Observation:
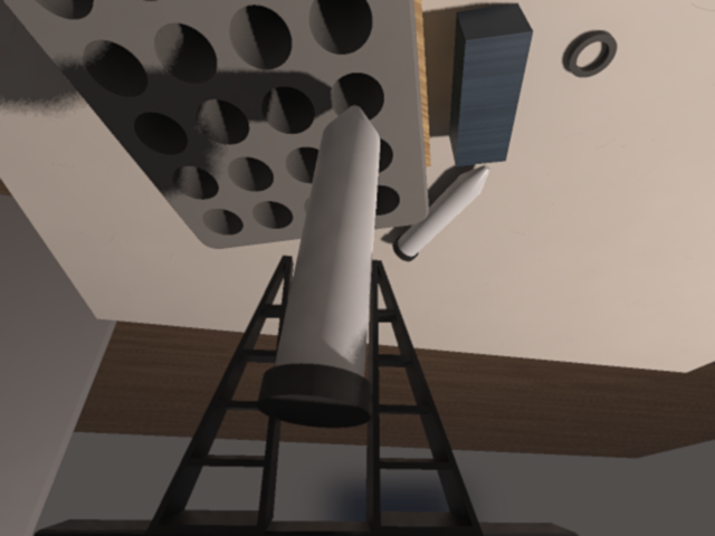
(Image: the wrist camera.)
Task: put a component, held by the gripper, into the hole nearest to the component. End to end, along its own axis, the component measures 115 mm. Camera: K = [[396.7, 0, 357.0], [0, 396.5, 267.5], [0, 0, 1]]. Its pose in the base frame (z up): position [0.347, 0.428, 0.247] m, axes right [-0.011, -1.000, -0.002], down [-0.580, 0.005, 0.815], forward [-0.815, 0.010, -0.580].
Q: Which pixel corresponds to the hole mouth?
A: [357, 99]
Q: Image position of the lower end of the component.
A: [355, 111]
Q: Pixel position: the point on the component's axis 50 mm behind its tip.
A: [342, 204]
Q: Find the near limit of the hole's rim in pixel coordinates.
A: [357, 72]
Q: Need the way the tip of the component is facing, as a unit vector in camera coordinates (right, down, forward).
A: [0.08, -0.81, 0.58]
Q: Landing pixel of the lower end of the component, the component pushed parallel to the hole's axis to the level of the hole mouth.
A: [355, 98]
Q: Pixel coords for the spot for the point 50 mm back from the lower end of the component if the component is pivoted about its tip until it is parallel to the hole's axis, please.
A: [354, 204]
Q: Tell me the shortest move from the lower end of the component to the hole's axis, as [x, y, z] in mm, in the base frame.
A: [-0.4, -0.8, 0.0]
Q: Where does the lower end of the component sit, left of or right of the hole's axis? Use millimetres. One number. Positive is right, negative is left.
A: -0.8
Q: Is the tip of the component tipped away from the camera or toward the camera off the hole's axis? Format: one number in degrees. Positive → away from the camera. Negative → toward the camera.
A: 0
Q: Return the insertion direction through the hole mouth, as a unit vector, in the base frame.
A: [0.00, 0.00, -1.00]
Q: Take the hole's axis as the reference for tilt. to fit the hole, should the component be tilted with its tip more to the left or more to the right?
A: left
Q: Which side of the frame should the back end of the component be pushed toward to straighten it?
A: Right
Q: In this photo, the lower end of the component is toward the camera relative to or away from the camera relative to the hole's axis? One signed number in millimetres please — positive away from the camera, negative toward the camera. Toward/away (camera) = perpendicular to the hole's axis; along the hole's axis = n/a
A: -0.4
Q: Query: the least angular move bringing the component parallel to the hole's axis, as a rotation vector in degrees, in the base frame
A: [4, 0, 0]
